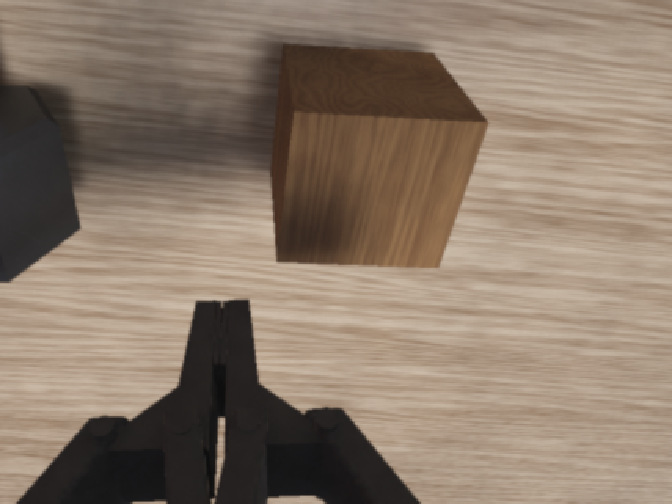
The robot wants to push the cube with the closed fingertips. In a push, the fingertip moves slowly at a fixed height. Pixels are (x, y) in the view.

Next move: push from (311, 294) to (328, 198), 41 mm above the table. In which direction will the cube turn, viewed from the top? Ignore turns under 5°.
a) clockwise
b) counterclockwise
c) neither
a
